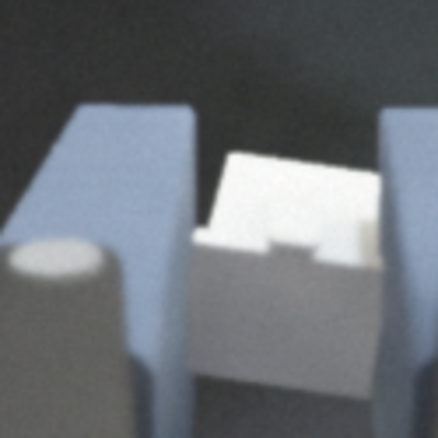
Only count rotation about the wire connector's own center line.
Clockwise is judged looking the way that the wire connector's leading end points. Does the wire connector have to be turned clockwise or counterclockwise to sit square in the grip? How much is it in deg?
7 degrees counterclockwise
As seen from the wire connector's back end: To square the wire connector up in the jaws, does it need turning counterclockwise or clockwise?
counterclockwise
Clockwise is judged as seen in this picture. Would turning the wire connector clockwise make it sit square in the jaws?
no
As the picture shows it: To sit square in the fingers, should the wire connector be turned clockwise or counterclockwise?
counterclockwise
